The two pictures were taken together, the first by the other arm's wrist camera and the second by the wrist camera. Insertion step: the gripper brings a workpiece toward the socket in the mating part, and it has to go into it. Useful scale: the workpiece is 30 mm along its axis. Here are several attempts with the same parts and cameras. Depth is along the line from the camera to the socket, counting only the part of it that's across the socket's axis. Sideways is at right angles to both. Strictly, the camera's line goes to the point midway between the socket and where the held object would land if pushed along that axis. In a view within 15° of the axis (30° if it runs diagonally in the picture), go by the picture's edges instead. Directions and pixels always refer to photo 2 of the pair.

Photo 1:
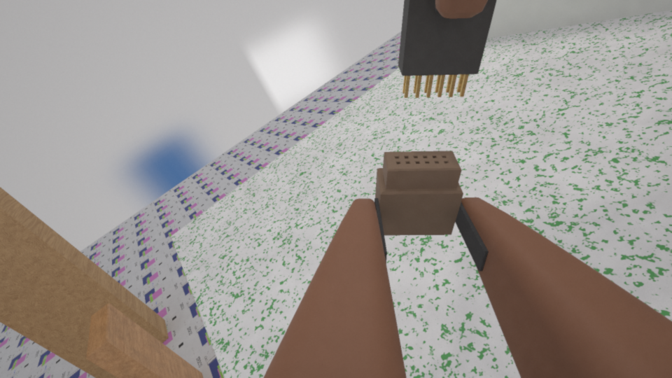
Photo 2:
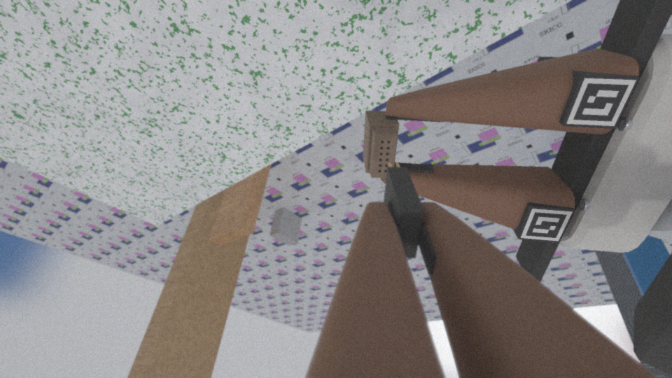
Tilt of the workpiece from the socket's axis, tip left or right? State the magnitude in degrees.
0°
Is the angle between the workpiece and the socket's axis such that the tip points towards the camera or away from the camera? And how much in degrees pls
0°
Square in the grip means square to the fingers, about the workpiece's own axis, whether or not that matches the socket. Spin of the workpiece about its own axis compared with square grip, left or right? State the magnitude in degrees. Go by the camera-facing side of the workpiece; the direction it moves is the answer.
0°
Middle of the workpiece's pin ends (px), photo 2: [391, 180]

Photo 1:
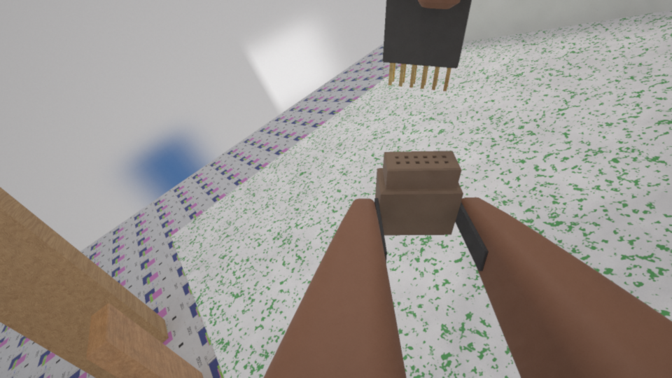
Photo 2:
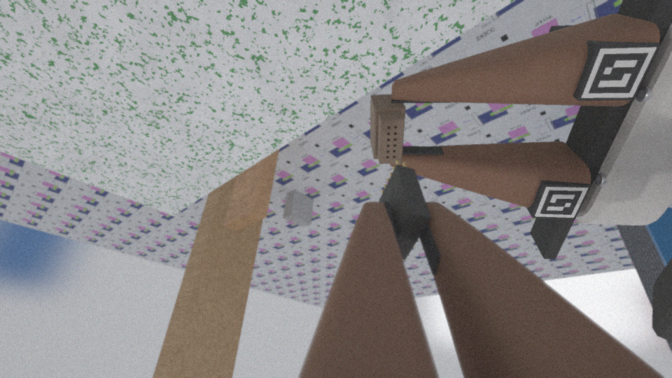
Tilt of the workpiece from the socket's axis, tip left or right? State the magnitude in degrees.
2° right
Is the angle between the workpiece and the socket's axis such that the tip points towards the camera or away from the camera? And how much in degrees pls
1° away
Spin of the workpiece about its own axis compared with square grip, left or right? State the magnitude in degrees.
16° right
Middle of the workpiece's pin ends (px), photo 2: [393, 177]

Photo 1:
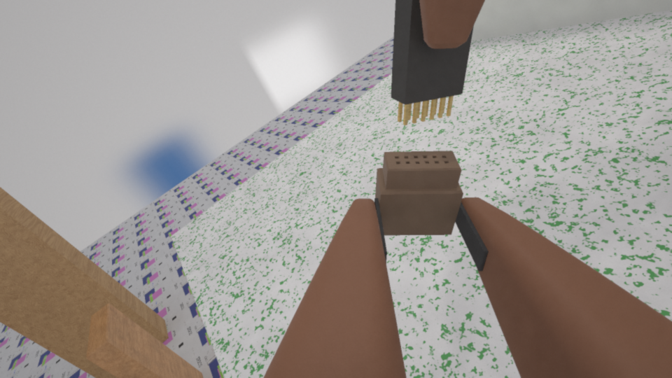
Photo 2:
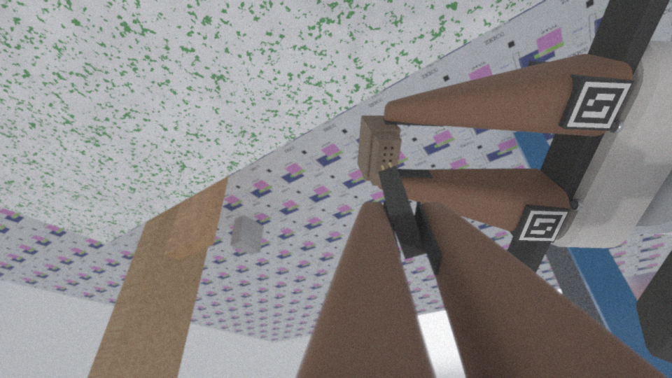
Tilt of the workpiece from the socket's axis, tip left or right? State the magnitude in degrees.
7° right
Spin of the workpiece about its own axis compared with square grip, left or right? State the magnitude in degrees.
22° left
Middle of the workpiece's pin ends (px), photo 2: [391, 180]
